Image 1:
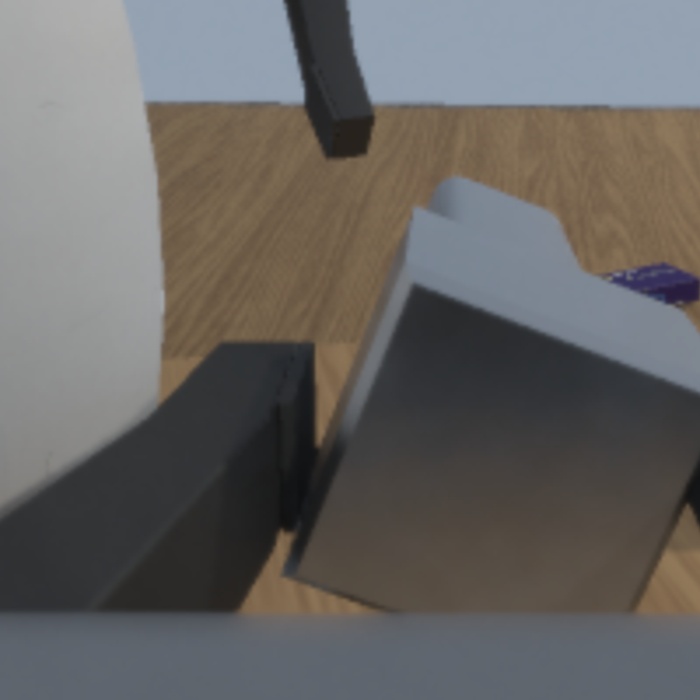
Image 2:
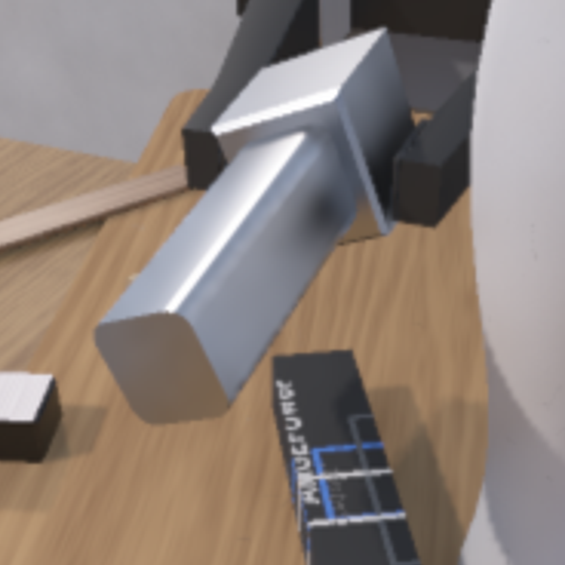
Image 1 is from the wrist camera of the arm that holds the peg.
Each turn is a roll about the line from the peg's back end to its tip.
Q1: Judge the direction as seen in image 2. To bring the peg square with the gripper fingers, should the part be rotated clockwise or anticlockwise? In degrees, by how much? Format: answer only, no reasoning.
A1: clockwise, 22 degrees
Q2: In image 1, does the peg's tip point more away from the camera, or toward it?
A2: away
